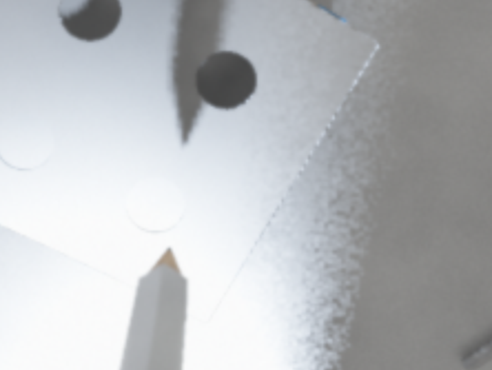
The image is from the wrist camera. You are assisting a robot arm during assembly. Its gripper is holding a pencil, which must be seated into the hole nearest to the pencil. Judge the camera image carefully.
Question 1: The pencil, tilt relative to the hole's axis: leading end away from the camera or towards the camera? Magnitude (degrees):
Towards, 1.5°

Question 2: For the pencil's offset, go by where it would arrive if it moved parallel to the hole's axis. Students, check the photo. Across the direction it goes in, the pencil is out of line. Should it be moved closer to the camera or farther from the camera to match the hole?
Closer

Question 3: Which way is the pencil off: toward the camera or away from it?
Away from the camera, 2 mm.

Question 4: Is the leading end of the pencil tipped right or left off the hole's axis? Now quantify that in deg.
Right, 3.2°

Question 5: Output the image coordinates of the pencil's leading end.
(169, 248)

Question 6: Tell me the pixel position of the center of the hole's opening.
(155, 205)

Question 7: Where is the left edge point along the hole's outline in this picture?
(125, 205)

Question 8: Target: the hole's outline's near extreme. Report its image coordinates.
(155, 177)

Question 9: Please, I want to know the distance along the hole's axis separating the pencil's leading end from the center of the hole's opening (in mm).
20 mm

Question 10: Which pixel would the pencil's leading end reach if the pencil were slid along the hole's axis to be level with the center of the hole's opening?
(168, 214)

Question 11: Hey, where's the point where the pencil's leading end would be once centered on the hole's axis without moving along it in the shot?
(154, 238)
